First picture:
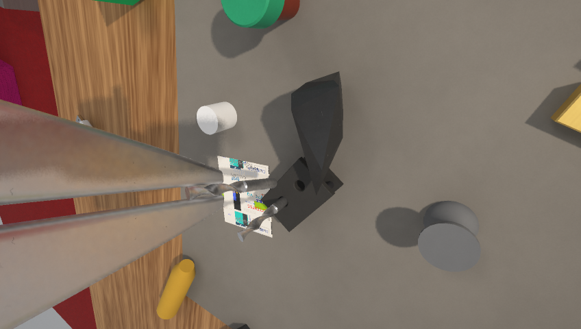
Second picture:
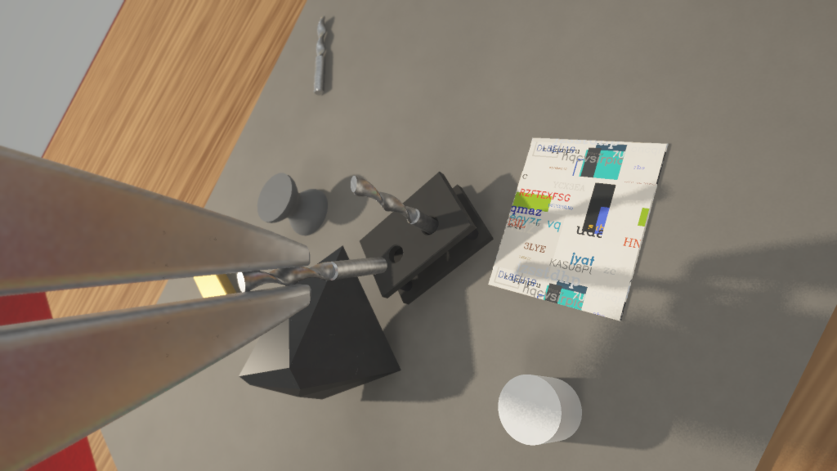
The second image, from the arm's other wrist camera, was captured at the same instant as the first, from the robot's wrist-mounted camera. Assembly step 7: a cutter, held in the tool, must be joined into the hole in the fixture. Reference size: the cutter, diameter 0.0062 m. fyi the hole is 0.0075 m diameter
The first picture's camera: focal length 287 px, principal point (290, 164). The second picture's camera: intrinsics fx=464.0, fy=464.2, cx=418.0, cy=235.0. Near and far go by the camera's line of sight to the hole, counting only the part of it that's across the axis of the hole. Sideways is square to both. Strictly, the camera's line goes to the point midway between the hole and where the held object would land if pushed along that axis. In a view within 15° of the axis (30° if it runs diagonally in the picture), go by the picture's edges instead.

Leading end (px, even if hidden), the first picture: (273, 182)
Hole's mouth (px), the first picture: (299, 185)
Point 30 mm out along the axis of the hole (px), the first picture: (273, 206)
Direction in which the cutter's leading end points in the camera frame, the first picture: [0.56, -0.02, 0.83]
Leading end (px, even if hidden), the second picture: (381, 264)
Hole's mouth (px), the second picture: (395, 253)
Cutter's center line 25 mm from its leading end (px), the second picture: (334, 270)
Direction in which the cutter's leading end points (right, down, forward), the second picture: [0.56, -0.02, 0.83]
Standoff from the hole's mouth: 15.8 mm
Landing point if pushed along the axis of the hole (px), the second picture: (406, 274)
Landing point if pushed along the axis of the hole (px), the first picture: (286, 173)
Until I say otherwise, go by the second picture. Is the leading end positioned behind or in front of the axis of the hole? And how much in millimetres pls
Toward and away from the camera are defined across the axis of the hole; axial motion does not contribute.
9.5 mm in front
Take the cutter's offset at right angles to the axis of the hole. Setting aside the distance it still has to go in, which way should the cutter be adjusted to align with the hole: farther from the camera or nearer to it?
Farther
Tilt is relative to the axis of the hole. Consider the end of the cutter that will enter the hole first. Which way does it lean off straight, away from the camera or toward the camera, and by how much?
Away from the camera, 7°
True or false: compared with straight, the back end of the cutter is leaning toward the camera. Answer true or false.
true
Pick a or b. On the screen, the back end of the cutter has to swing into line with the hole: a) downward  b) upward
b
